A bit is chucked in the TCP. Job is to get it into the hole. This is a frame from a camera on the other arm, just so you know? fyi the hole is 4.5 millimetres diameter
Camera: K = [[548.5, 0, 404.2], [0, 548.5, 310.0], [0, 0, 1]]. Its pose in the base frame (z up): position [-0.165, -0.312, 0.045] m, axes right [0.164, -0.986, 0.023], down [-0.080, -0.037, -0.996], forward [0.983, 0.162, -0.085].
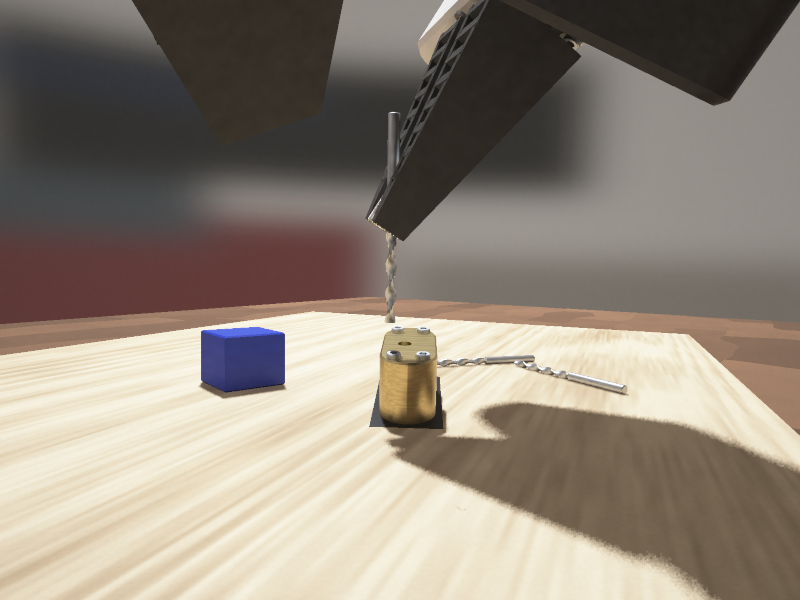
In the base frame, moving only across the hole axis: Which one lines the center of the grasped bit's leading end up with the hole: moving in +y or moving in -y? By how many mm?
-y, 4.3 mm
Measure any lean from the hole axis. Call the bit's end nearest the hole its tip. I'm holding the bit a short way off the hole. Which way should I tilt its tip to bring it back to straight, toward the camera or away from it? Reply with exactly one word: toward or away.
away
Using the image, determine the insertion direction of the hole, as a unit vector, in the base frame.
[0.16, 0.02, -0.99]
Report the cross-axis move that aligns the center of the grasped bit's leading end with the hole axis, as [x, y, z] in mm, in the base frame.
[3.5, -4.3, 0.5]
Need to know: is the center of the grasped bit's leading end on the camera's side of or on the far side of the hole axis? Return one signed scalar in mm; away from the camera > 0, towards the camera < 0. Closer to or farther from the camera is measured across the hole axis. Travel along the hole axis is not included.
-2.8
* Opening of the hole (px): (404, 343)
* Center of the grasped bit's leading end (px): (390, 322)
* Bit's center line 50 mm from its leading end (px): (393, 158)
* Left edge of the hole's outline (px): (397, 343)
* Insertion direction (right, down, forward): [-0.02, 0.97, 0.25]
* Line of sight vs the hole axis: 72 degrees
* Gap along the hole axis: 7.8 mm
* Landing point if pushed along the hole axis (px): (389, 346)
